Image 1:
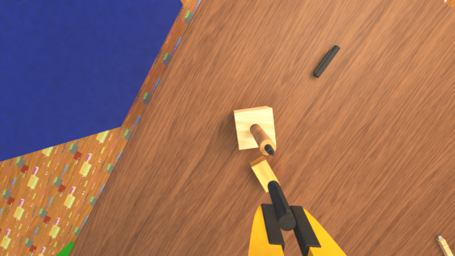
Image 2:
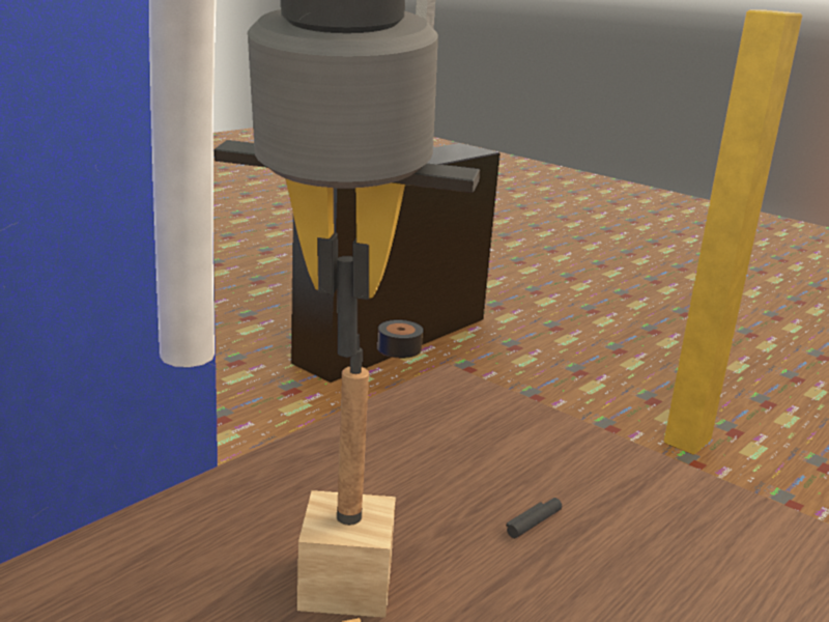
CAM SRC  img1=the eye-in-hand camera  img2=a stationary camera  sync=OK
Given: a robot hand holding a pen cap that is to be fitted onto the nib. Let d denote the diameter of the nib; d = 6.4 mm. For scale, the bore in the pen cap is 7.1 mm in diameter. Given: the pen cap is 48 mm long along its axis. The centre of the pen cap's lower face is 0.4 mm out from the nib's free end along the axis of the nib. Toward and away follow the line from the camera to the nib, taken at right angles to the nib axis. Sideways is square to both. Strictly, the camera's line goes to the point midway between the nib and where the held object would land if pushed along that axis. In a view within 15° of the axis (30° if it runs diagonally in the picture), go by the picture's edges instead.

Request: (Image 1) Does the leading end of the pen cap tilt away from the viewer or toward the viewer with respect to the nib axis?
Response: Away
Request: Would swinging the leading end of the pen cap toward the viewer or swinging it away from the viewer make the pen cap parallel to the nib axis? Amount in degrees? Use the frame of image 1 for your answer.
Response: Toward, 3°
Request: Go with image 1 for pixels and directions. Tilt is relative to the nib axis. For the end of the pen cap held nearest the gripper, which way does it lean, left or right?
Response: left
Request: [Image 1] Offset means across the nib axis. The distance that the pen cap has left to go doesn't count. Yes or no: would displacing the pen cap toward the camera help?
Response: Yes
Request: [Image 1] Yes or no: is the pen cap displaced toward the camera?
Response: No
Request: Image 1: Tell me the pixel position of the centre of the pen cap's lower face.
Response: [273, 185]
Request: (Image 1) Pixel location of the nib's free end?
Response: [273, 154]
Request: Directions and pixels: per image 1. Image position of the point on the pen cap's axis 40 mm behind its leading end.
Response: [284, 214]
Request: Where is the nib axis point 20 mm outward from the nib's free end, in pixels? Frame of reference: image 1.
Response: [279, 164]
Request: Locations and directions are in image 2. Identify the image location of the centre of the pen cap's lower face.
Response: [347, 353]
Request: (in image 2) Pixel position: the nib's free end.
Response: [357, 334]
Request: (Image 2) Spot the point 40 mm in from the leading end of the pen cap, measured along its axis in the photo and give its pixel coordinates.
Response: [346, 275]
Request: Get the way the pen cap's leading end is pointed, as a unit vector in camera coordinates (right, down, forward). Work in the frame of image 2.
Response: [-0.02, 0.94, 0.33]
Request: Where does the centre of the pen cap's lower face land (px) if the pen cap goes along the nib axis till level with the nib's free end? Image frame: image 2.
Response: [347, 354]
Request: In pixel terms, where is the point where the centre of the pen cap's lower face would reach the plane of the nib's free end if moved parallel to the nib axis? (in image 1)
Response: [273, 185]
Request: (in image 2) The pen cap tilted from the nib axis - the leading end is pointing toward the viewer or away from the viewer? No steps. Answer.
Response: Toward
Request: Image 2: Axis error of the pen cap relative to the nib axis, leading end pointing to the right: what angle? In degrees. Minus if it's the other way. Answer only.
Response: +2
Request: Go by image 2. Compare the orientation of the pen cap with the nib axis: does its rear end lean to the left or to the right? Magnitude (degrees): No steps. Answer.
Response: Left, 2°
